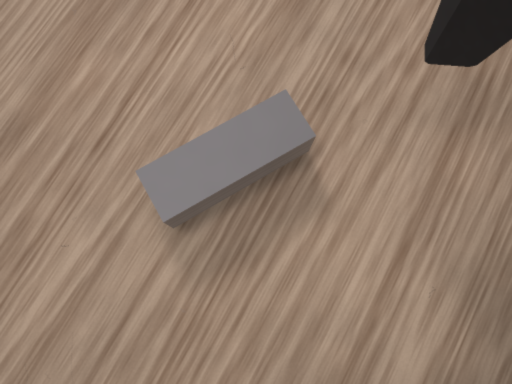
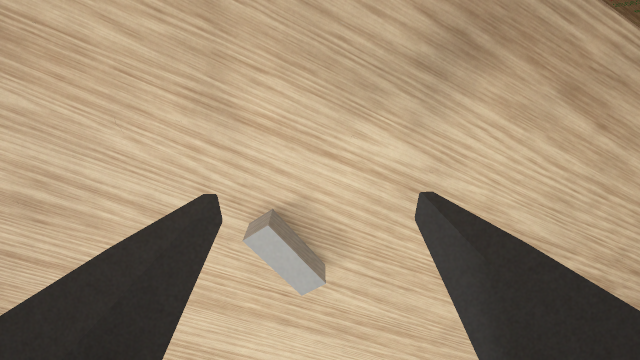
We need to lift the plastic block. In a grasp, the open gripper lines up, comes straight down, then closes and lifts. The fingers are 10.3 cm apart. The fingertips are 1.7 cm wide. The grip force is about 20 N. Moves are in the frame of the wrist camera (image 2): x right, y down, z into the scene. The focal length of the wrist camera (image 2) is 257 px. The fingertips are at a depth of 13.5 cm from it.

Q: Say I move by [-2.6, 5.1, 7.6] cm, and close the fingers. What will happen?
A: It's held firmly, and lifts cleanly.

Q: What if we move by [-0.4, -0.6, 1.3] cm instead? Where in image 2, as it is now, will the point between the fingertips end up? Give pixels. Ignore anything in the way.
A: [311, 193]

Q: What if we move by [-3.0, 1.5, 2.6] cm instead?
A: [270, 225]

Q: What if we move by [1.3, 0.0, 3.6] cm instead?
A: [339, 200]

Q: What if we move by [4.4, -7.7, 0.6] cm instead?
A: [398, 64]

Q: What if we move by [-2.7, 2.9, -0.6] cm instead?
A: [265, 264]

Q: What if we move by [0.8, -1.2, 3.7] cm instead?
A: [330, 183]

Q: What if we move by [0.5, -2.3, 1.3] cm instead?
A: [327, 163]

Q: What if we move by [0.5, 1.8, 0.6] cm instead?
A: [327, 238]
